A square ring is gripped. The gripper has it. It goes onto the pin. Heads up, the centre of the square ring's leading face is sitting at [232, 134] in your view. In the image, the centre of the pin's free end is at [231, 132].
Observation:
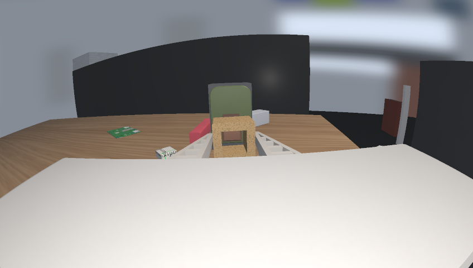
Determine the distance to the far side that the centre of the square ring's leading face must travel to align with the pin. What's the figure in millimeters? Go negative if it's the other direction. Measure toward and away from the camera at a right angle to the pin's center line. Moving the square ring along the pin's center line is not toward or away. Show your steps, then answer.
Leading end at [232, 134], pin at [231, 132]
Gap along the axis ≈ 11.0 mm
Pushed straight on, it lands at [231, 131]
Its miss has a component of 1.0 px to the near side
Scale that way ≈ 1.02 px/mm
Offset = 1.0 / 1.02 = 1.0 mm
So: 1.0
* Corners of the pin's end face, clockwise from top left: [223, 125], [239, 124], [240, 139], [224, 140]
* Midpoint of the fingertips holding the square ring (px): [233, 134]
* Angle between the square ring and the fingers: 5°
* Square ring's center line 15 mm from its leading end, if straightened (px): [232, 140]
